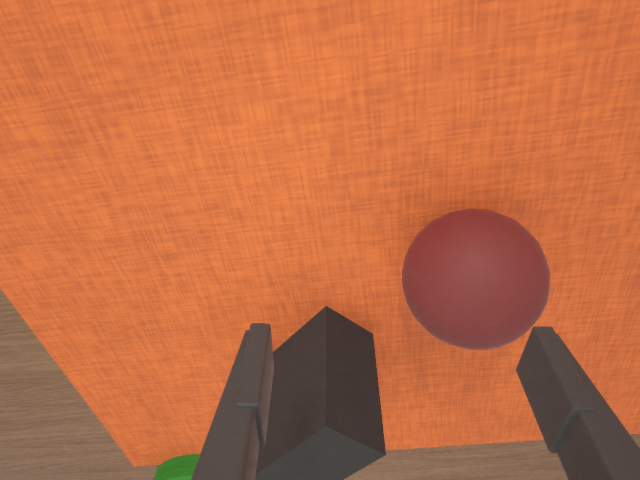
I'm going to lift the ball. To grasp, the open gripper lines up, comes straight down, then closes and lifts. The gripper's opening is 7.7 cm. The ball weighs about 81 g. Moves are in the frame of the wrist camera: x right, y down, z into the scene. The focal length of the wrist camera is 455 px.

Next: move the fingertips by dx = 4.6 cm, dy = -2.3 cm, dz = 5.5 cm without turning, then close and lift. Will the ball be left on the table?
No

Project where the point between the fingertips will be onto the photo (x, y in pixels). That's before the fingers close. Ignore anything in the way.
(482, 264)

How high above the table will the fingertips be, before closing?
3.8 cm

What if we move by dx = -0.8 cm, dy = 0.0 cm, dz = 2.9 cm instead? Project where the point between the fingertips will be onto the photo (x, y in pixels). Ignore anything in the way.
(362, 328)

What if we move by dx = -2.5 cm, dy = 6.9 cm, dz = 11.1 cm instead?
(317, 424)

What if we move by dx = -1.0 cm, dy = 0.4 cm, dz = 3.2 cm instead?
(356, 338)

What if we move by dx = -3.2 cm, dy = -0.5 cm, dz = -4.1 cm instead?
(284, 367)
